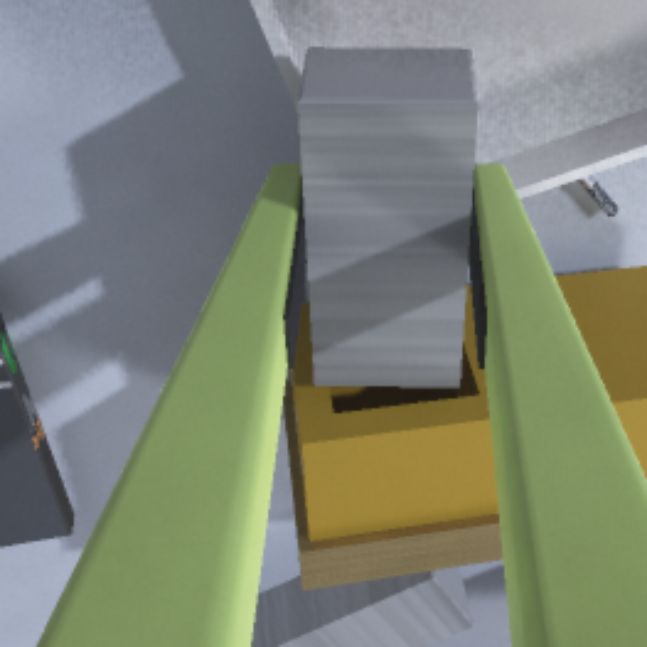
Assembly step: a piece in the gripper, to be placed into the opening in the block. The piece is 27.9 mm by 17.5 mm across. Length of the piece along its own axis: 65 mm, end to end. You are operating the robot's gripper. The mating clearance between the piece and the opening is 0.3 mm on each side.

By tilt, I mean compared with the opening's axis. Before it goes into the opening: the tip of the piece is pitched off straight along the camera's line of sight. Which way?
Away from the lens
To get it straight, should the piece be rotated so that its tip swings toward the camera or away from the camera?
Toward the camera
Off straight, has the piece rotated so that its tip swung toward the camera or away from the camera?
Away from the camera
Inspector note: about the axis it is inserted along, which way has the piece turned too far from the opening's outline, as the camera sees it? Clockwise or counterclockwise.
clockwise
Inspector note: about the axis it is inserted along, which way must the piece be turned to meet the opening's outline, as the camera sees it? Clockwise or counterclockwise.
counterclockwise
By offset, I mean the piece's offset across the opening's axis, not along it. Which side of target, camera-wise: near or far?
Far.
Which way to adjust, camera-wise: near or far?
Near.
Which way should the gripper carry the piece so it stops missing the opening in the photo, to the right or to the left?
It should carry it to the right.
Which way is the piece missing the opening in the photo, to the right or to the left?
It's missing it to the left.
